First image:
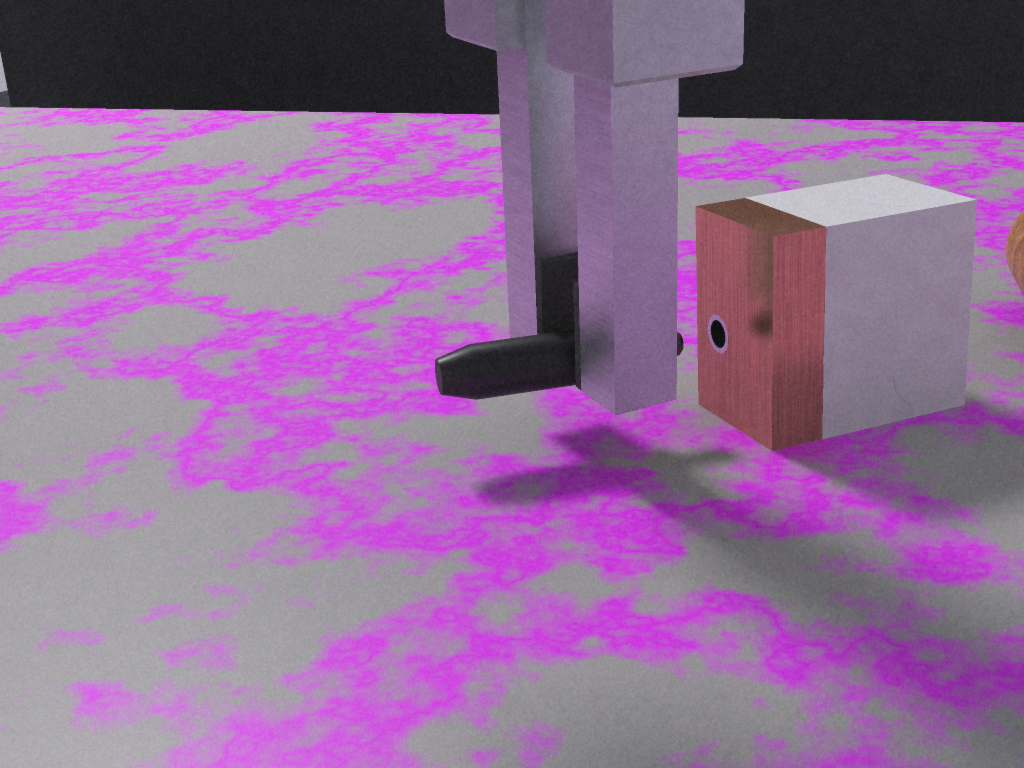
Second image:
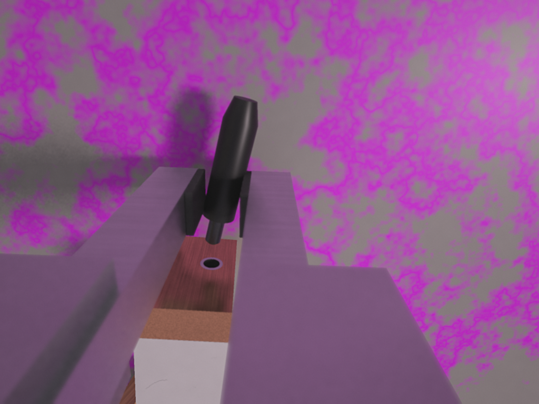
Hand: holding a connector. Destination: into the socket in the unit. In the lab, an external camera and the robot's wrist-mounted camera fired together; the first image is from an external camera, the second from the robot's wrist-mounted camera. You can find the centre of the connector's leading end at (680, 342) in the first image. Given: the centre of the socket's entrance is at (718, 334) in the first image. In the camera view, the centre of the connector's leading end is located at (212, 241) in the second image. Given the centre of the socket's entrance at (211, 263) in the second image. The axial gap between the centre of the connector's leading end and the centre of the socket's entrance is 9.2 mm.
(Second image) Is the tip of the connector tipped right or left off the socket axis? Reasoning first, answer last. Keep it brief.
Tip at (212, 241)
50 mm back along its center line: (244, 104)
If it were straight, that would be at (221, 99)
The difference has a component of 23.2 px right
At about 3.29 px/mm, that's 23.2 / 3.29 = 7.1 mm
Its back end leans asin(7.1 / 50) = 8° that way, so its tip points left
=> Left
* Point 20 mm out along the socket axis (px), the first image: (633, 351)
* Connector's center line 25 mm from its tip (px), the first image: (565, 358)
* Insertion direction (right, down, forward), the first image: [0.92, -0.19, 0.34]
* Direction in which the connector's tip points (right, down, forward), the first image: [0.97, -0.14, 0.21]
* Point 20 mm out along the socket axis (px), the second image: (214, 215)
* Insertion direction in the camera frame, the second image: [-0.12, 0.91, 0.39]
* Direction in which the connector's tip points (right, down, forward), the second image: [-0.26, 0.89, 0.37]
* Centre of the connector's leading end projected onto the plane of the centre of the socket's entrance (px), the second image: (210, 263)
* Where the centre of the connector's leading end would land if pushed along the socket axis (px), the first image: (718, 334)
